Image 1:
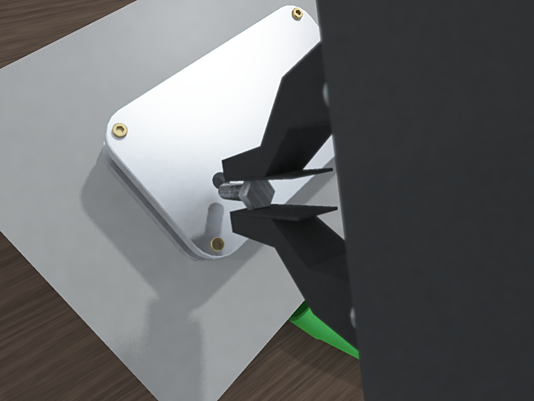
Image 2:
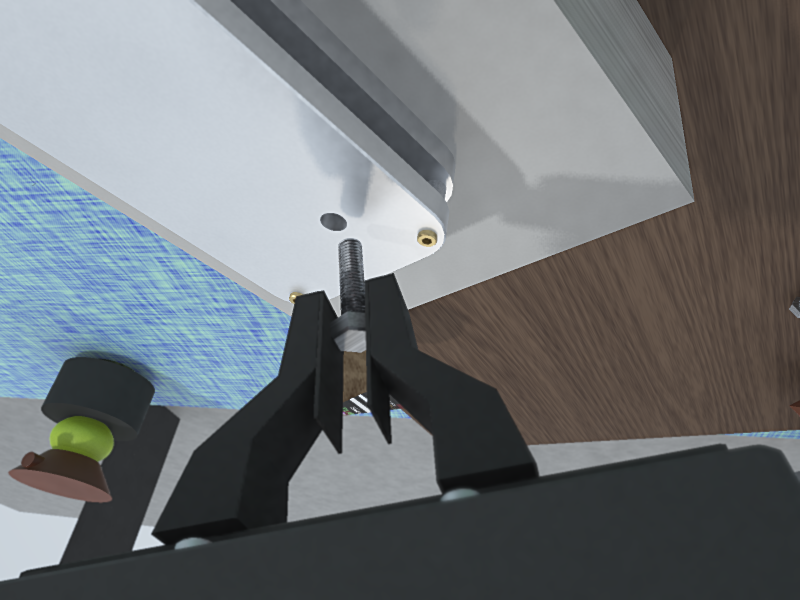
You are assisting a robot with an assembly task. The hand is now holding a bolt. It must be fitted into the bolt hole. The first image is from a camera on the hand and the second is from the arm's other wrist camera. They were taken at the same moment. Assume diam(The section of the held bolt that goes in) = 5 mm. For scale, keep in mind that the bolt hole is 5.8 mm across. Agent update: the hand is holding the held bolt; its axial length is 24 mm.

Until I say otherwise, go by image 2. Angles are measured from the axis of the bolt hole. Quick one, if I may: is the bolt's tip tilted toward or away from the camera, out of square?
Away
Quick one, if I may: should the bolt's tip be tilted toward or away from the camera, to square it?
Toward
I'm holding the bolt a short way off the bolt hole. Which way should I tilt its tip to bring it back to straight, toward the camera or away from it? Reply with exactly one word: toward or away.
toward
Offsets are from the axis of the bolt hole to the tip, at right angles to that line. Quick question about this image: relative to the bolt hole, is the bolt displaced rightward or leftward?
It's displaced rightward.
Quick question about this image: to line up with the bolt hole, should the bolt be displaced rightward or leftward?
It should be displaced leftward.
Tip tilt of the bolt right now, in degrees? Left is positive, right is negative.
+12°
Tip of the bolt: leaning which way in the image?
Left
